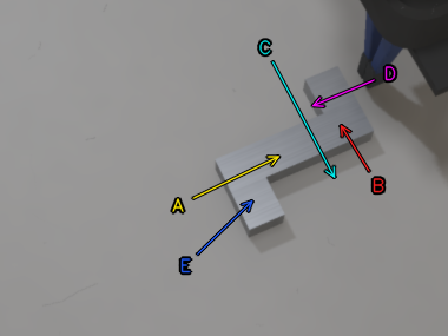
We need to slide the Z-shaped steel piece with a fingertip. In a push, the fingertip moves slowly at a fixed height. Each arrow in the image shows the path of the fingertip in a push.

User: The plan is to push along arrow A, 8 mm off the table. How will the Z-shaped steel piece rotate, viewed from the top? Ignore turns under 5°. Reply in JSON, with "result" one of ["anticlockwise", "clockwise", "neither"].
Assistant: {"result": "neither"}
